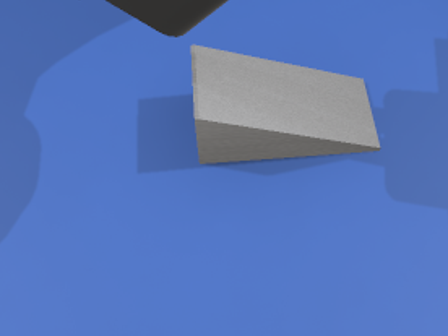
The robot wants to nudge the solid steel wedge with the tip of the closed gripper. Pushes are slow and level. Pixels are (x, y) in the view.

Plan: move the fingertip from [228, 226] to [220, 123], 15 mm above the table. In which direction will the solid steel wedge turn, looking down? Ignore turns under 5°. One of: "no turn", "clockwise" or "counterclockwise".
clockwise
